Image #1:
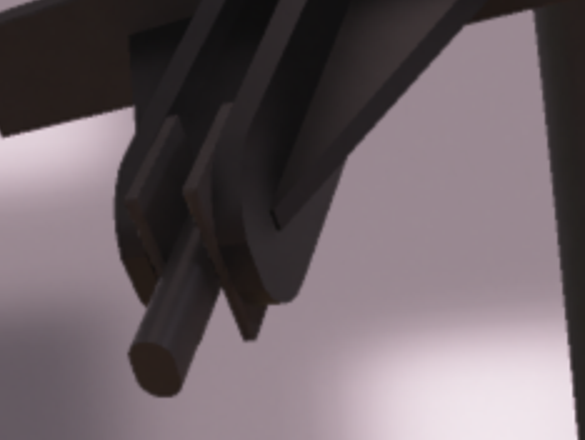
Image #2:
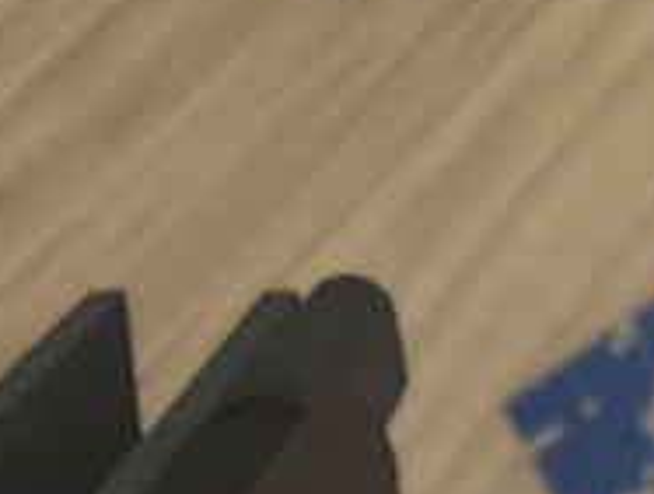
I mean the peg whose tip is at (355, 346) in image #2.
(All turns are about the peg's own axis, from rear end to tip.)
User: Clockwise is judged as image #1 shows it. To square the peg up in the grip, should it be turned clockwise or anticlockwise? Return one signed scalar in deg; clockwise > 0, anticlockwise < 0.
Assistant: -6

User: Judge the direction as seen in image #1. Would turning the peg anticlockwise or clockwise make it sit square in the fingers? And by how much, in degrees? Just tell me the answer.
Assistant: Anticlockwise, 6 degrees

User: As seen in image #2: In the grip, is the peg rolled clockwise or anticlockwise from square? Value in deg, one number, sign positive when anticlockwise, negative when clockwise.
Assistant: 6
